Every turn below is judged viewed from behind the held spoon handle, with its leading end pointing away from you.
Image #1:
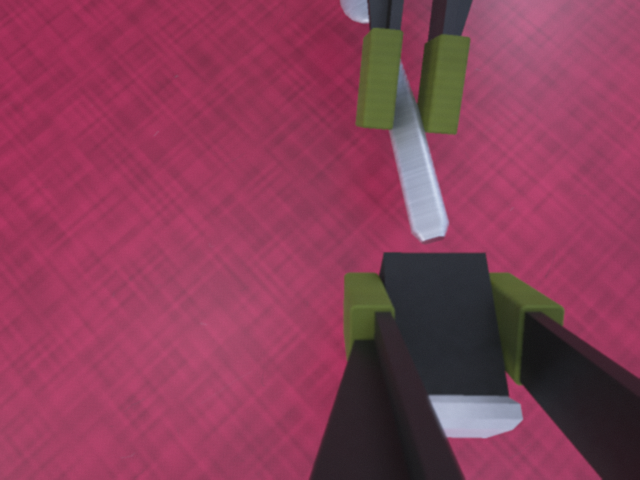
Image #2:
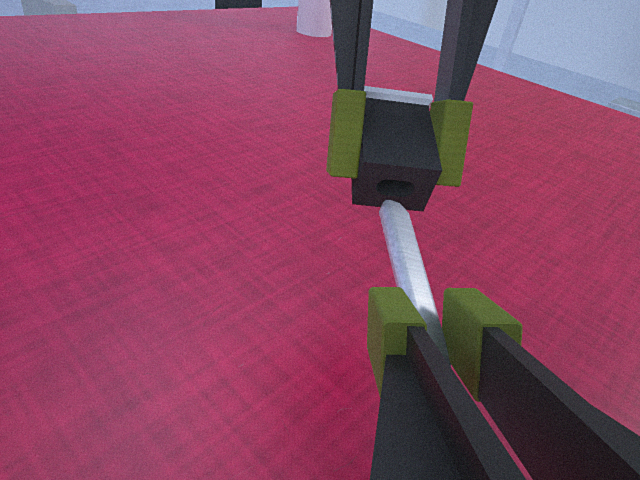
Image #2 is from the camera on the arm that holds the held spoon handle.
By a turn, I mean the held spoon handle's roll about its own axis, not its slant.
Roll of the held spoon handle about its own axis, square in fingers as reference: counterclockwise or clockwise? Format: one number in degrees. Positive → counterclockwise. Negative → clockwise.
-30
